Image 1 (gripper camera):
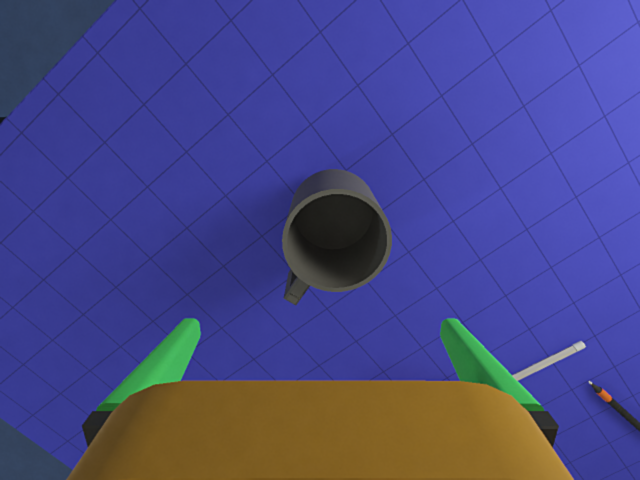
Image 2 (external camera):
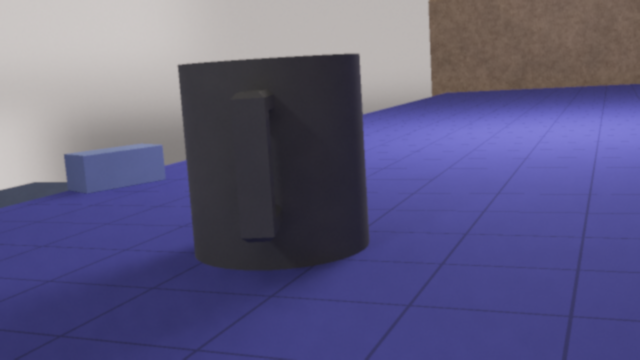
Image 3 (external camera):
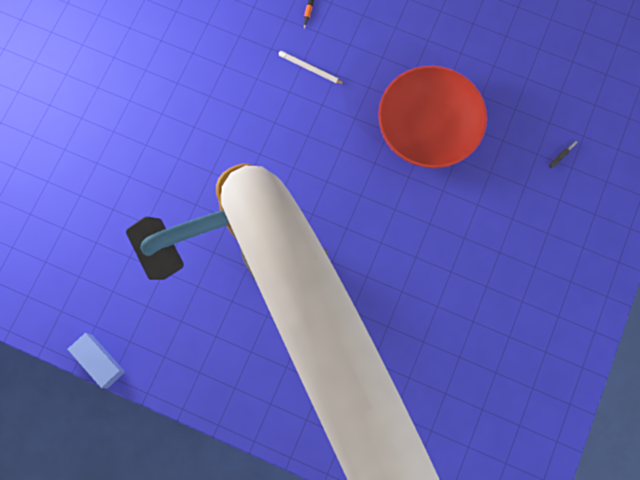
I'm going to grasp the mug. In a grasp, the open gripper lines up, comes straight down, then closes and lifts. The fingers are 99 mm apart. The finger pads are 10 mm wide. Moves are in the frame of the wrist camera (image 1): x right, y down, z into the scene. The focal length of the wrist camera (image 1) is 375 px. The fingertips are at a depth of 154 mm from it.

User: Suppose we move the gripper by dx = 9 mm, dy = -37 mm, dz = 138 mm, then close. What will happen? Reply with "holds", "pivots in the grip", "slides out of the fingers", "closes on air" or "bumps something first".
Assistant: holds

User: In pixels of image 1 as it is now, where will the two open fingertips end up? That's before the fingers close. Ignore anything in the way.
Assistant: [268, 239] and [395, 239]

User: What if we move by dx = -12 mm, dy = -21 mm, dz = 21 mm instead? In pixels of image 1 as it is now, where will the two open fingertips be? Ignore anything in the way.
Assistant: [189, 273] and [401, 273]

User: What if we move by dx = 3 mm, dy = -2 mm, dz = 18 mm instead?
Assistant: [218, 314] and [434, 314]

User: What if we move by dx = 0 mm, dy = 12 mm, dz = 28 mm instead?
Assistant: [218, 338] and [421, 339]
